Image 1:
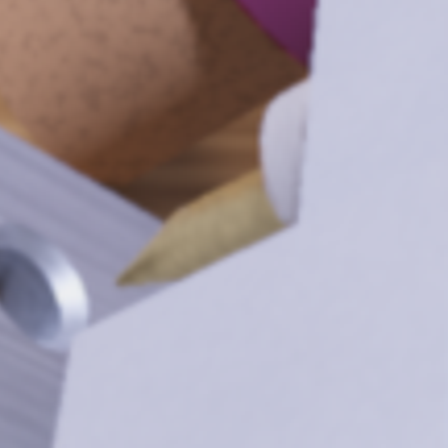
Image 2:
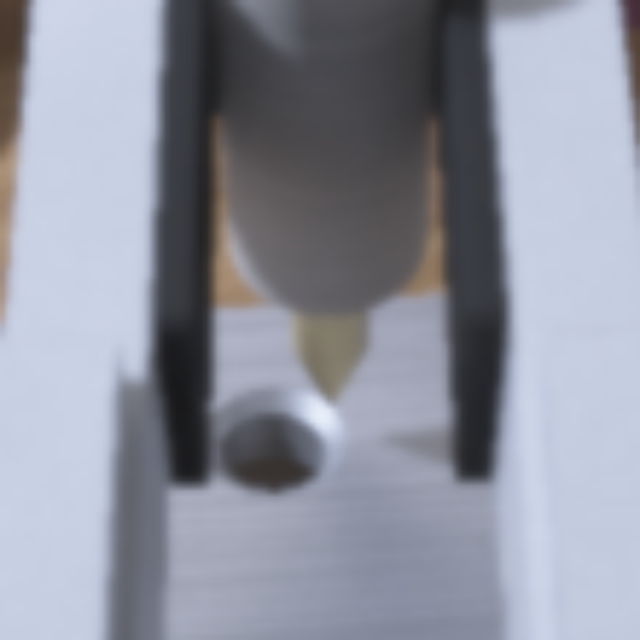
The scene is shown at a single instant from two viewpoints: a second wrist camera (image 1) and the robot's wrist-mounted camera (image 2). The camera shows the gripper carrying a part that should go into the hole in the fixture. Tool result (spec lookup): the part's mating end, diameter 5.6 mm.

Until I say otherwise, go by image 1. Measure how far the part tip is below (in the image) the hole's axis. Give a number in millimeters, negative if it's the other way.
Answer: 3.3

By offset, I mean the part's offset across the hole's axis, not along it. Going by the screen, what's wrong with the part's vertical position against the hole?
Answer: It's low

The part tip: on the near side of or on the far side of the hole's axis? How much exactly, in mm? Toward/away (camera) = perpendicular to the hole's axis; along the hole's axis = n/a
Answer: far side, 2.6 mm

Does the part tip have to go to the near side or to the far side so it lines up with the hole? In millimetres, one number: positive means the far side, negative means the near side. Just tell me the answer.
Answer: -2.6

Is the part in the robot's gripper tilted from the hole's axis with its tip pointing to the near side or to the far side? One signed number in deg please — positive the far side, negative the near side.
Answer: 10

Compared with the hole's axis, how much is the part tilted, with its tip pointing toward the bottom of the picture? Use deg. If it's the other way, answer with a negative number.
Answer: -5

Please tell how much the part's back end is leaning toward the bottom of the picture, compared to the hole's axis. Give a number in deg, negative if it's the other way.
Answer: 5
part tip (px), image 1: (118, 282)
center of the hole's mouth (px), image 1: (35, 285)
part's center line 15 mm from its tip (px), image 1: (262, 210)
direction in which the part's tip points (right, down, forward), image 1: [-0.78, 0.41, 0.48]
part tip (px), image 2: (331, 401)
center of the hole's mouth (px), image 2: (274, 440)
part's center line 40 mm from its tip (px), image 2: (325, 55)
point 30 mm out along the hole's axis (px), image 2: (277, 141)
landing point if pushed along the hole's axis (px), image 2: (329, 441)
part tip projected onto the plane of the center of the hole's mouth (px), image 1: (75, 311)
